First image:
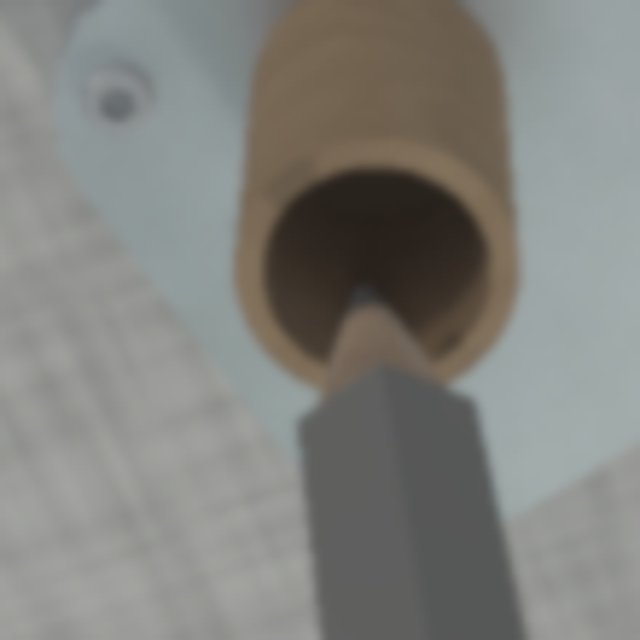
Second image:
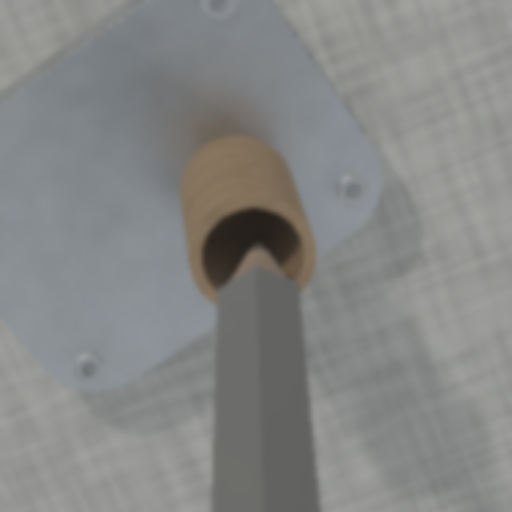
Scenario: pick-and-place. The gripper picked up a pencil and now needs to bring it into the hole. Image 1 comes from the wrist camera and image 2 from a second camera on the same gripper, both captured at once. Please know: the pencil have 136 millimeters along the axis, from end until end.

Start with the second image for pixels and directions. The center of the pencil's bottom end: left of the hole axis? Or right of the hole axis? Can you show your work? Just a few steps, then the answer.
Leading end at (258, 247), hole at (252, 256)
Gap along the axis ≈ 0.2 mm
Pushed straight in, it lands at (258, 246)
Its miss has a component of 7.6 px right
Scale that way ≈ 8.41 px/mm
Offset = 7.6 / 8.41 = 0.9 mm
Final answer: right
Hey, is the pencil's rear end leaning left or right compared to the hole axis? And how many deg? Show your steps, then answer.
Leading end at (258, 247)
50 mm back along its center line: (265, 437)
If it were straight, that would be at (305, 434)
The difference has a component of 40.0 px left
At about 11.08 px/mm, that's 40.0 / 11.08 = 3.6 mm
Its rear end leans asin(3.6 / 50) = 4° that way, so its leading end points right
Final answer: 4 degrees left
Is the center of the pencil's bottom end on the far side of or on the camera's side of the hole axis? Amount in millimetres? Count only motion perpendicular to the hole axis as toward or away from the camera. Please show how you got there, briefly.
The second image: leading end at (258, 247), hole at (252, 256)
The first image: leading end at (364, 295), hole at (376, 273)
Let g be the gap along the axis, d the offset away from the second image's camera, and s the offset to the right in the second image
s ≈ 0.9 mm
In the second image it looks -0.9 mm out along the axis: 0.35 g + 0.94 d - 0.01 s = -0.9
In the first image it looks 1.2 mm out along the axis: 0.4 g - 0.89 d + 0.21 s = 1.2
Solving: g = 0.2 mm, d = -1.0 mm
Final answer: 1.0 mm to the camera's side
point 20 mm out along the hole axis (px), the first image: (375, 441)
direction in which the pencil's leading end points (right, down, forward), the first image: [-0.08, -0.47, 0.88]
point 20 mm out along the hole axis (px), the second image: (267, 320)
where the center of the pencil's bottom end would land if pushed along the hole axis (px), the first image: (364, 294)
